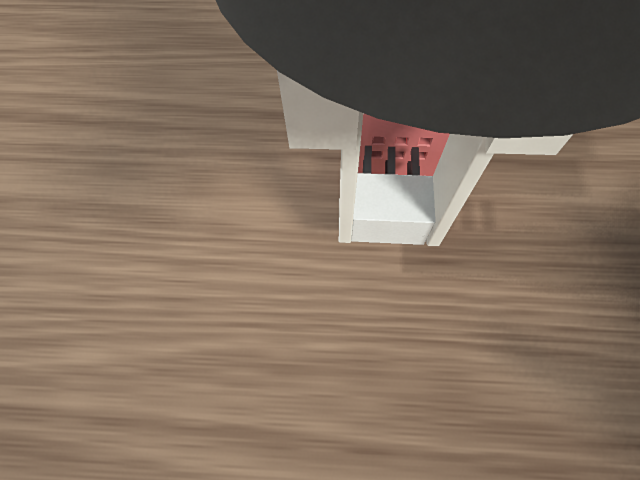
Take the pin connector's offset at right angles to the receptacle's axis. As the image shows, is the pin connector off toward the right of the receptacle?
No

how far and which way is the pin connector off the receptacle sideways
3.6 mm left

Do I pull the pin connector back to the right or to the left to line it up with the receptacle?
right
